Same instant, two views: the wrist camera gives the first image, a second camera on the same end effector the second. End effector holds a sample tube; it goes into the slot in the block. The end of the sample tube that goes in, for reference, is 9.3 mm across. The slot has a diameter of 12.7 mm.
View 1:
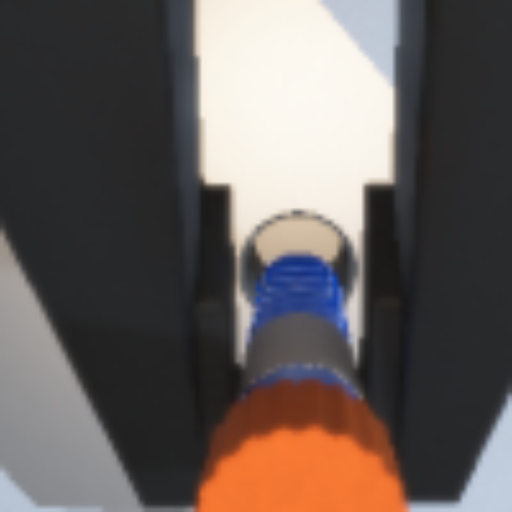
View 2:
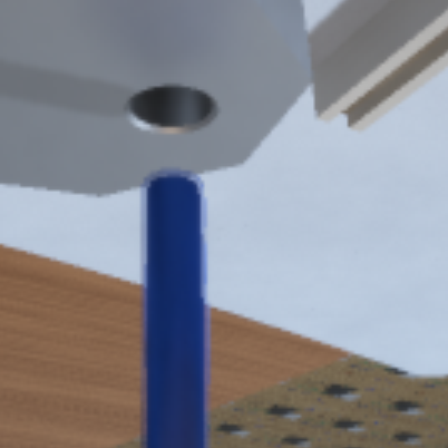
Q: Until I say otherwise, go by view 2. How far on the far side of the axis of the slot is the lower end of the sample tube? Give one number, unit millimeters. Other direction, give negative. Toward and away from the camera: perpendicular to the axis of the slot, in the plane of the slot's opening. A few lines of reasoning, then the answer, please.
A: Tip at (172, 182), slot at (171, 110)
Gap along the axis ≈ 11.7 mm
Pushed straight in, it lands at (170, 114)
Its miss has a component of 3.9 px to the far side
Scale that way ≈ 3.39 px/mm
Offset = 3.9 / 3.39 = 1.2 mm
Answer: 1.2
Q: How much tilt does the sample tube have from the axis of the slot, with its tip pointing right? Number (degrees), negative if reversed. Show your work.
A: Tip at (172, 182)
30 mm back along its center line: (175, 377)
If it were straight, that would be at (175, 377)
The difference has a component of 0.0 px right
At about 7.22 px/mm, that's 0.0 / 7.22 = 0.0 mm
Its tail end leans asin(0.0 / 30) = 0° that way
Answer: 0
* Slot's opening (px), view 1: (297, 269)
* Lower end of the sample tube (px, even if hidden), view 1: (298, 291)
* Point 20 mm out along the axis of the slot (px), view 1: (298, 291)
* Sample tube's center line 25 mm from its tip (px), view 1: (298, 324)
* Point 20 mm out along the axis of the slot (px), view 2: (175, 229)
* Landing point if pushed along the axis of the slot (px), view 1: (298, 279)
